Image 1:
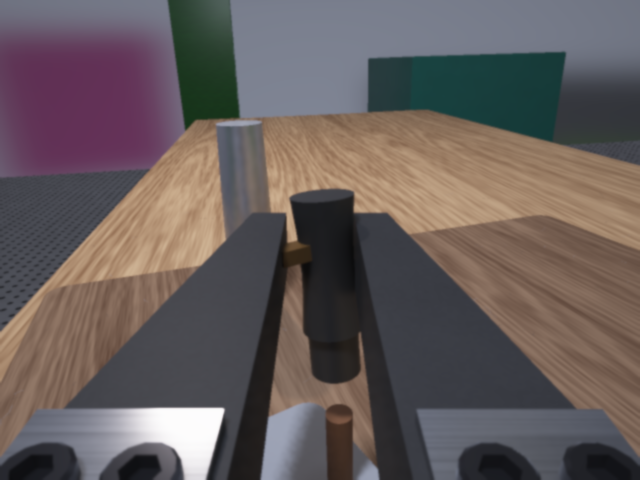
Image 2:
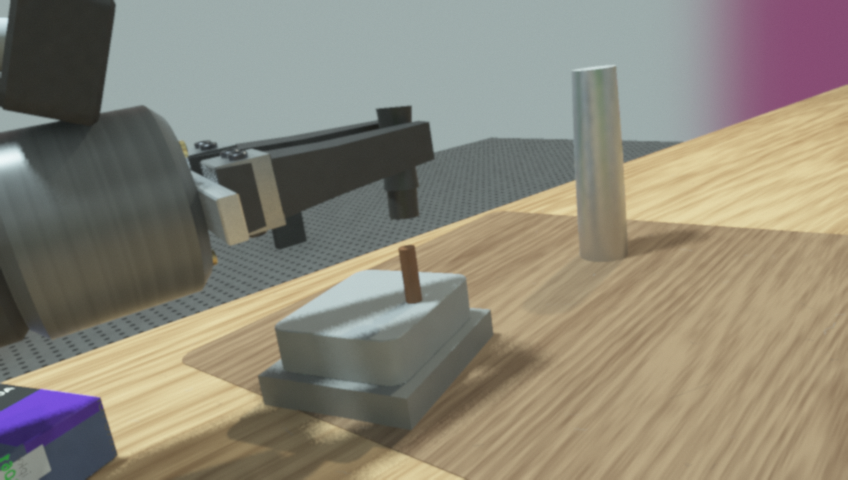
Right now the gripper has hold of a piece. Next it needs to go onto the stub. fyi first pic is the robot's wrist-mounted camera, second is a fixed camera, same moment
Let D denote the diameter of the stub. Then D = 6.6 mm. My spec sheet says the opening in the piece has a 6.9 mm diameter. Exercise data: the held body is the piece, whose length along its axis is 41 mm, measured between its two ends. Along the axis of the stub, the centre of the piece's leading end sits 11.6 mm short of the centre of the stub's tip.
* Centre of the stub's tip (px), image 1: [339, 413]
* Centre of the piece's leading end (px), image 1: [336, 370]
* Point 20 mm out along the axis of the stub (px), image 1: [337, 341]
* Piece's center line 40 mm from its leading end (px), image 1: [322, 199]
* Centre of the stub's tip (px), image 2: [406, 247]
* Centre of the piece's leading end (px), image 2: [404, 217]
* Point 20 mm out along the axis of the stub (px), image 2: [399, 196]
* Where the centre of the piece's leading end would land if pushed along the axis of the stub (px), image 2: [408, 246]
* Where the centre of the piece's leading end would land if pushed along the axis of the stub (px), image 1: [337, 410]
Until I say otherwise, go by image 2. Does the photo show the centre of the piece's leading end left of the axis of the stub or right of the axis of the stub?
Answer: Right
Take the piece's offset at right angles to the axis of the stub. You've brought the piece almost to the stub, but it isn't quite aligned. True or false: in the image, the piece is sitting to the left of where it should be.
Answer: False
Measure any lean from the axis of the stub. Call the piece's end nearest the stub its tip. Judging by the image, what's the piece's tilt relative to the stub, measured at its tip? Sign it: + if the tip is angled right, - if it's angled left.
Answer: -3°
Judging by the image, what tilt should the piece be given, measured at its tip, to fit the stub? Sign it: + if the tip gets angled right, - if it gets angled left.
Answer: 3°
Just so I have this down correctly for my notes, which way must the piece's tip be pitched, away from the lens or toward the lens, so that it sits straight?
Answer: Away
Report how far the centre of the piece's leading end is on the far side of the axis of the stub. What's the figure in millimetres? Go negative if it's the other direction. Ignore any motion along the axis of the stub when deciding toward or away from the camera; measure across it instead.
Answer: 1.0
